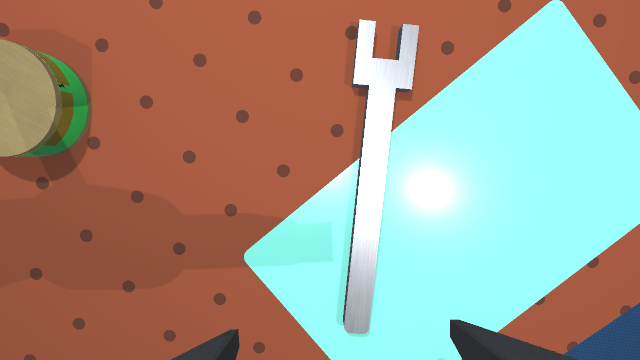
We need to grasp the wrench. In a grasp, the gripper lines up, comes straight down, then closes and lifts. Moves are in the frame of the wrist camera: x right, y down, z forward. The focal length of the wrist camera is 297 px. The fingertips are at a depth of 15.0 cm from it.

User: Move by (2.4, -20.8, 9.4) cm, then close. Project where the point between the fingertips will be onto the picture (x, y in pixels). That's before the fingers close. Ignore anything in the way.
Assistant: (364, 21)

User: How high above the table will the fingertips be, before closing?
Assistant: 0.5 cm

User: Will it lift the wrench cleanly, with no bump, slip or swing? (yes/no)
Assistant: no
